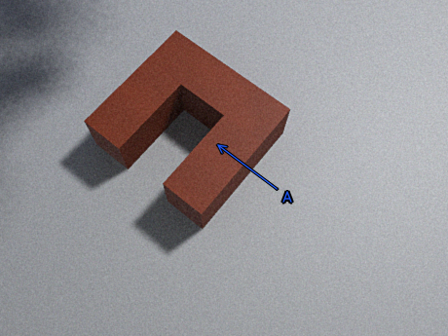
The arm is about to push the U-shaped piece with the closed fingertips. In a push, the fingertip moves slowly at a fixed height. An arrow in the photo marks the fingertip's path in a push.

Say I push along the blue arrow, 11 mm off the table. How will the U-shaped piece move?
It slides along with almost no turn.
